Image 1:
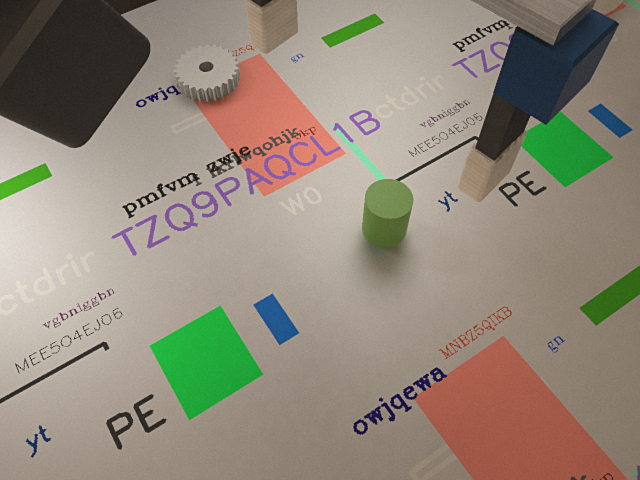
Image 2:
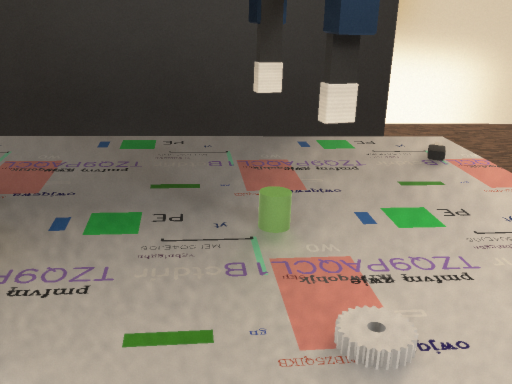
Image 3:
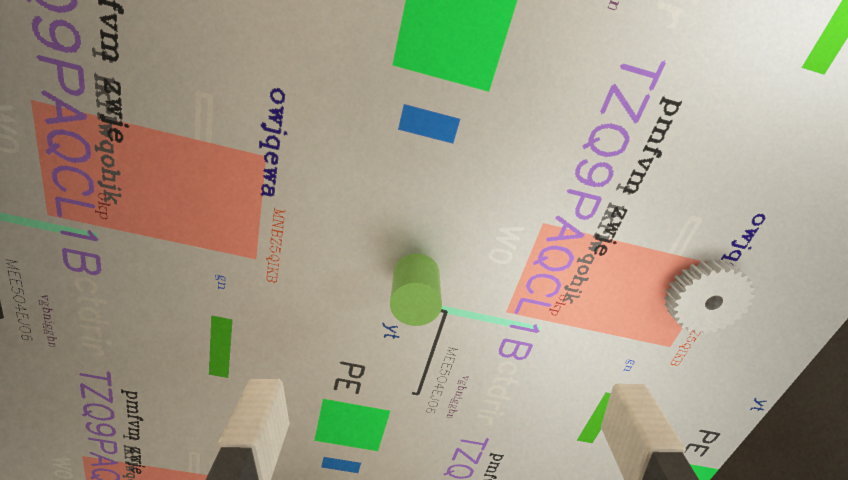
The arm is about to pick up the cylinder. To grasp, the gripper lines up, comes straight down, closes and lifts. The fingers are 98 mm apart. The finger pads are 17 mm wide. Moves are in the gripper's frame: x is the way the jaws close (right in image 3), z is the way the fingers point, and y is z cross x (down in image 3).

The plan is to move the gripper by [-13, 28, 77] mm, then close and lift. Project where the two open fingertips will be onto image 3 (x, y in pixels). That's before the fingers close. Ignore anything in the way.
[311, 320] and [509, 323]

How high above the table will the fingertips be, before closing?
14 mm

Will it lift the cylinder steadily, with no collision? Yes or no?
No
